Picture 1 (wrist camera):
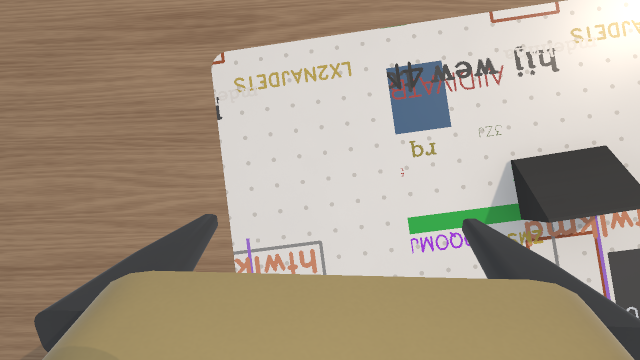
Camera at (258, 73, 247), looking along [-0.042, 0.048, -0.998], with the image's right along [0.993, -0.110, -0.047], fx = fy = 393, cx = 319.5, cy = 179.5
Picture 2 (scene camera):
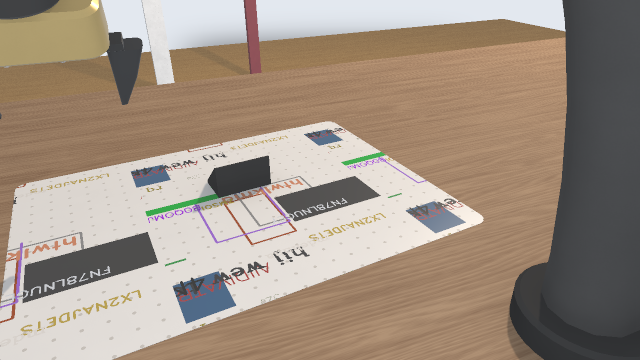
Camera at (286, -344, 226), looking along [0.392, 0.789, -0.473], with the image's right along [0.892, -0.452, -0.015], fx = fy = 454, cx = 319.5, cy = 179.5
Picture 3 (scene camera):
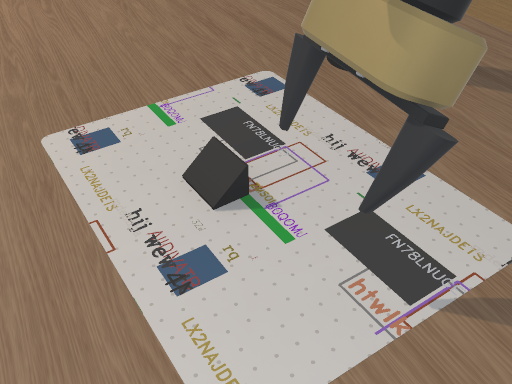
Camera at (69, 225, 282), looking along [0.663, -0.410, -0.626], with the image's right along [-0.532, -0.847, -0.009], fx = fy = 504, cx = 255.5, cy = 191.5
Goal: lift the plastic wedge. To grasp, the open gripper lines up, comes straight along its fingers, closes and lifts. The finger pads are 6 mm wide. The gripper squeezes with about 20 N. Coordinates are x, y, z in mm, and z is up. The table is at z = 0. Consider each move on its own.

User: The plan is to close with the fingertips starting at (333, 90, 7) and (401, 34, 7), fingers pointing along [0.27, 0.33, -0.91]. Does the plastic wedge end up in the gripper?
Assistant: No

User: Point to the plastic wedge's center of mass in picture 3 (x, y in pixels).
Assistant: (219, 174)

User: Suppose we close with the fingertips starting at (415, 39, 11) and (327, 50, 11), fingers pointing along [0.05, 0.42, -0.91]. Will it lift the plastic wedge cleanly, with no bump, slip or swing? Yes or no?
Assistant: No
